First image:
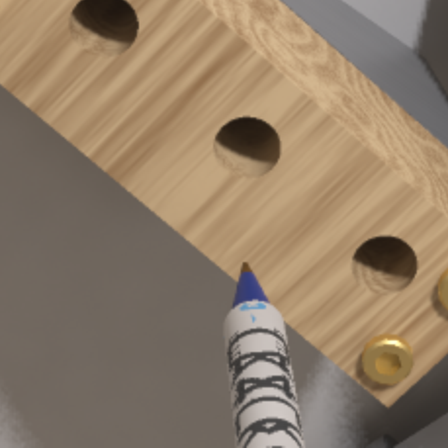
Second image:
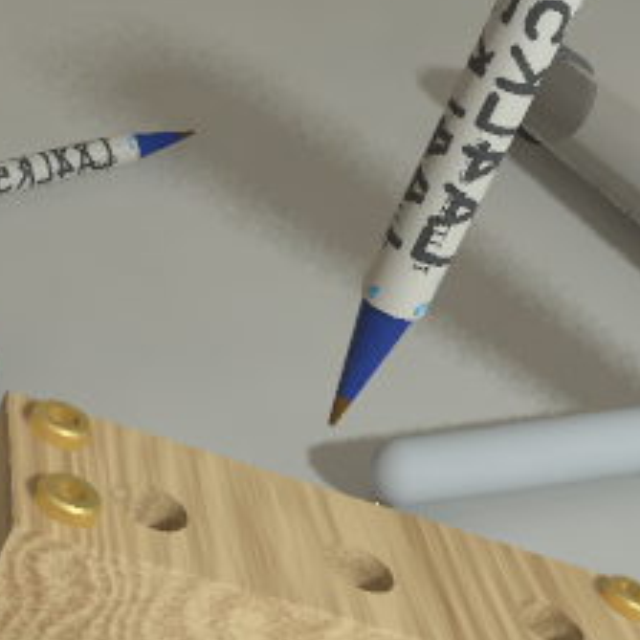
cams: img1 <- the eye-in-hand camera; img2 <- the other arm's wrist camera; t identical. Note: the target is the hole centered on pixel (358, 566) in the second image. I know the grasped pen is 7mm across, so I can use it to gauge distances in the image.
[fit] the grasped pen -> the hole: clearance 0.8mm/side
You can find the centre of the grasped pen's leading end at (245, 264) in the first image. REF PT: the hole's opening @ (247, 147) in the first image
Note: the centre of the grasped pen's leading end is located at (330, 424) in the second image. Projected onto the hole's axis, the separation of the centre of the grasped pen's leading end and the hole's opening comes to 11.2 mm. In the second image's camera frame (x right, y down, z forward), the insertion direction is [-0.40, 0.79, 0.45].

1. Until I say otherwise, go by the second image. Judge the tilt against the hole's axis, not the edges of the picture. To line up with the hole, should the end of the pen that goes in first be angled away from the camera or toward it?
toward
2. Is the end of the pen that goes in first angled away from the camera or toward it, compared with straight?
away
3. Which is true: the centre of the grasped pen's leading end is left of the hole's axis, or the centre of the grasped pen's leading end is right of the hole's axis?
left
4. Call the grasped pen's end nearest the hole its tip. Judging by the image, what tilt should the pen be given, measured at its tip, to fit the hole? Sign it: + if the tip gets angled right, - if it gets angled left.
-2°
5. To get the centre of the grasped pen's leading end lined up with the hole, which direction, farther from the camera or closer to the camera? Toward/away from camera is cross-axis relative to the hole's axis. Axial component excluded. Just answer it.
closer
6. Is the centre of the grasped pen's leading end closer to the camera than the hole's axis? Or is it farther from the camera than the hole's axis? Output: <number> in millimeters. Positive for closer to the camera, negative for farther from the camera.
-4
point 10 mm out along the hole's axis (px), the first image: (246, 181)
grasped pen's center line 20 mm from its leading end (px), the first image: (256, 345)
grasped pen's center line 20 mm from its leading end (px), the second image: (408, 266)
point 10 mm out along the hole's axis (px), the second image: (400, 492)
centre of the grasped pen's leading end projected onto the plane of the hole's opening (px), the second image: (286, 507)
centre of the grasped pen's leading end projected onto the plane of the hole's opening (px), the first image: (246, 224)
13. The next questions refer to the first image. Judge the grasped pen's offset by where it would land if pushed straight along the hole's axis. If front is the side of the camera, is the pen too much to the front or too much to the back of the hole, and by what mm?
Too much to the back, 11 mm.
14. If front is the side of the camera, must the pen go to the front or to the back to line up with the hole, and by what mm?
To the front, 11 mm.
